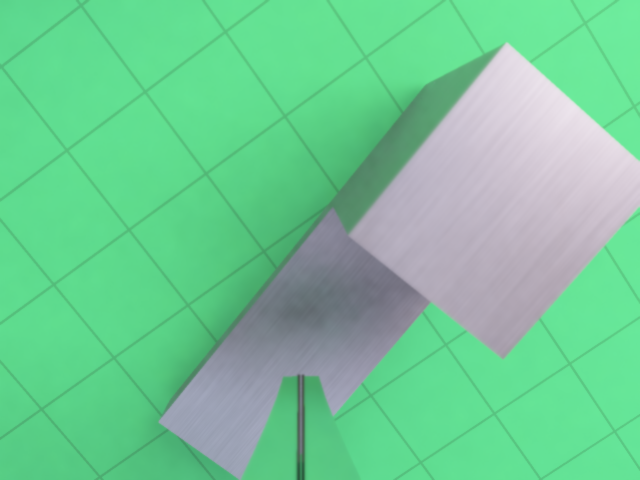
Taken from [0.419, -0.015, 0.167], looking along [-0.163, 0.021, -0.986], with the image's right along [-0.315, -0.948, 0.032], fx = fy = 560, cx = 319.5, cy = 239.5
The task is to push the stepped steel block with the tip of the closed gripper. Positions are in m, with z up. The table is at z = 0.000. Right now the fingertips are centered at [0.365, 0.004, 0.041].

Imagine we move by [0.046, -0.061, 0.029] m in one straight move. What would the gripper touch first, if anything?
The stepped steel block

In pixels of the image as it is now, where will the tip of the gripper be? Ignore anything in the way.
[551, 113]
